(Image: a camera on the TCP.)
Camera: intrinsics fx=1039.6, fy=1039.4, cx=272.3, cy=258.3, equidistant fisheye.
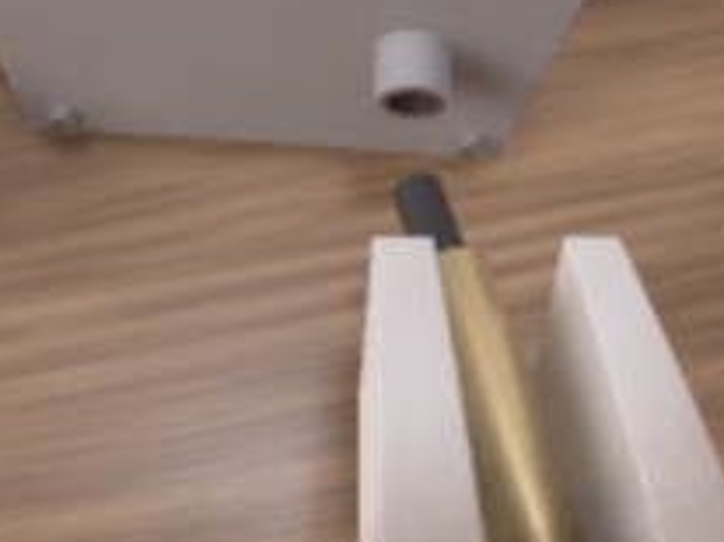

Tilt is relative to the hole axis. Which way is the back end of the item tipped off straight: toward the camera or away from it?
The back end is tipped toward the camera.
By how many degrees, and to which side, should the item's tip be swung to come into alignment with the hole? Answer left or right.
18 degrees, right
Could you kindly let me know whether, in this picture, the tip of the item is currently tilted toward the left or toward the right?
The tip is tilted toward the left.
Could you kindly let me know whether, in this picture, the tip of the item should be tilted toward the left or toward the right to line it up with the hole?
The tip should be tilted toward the right.
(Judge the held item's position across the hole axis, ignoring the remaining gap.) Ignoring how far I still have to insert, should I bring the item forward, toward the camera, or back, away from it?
I should bring it back.
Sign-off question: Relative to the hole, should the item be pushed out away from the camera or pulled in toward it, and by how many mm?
Out away from the camera, 2.3 mm
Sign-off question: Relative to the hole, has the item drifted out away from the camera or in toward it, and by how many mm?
In toward the camera, 2.3 mm
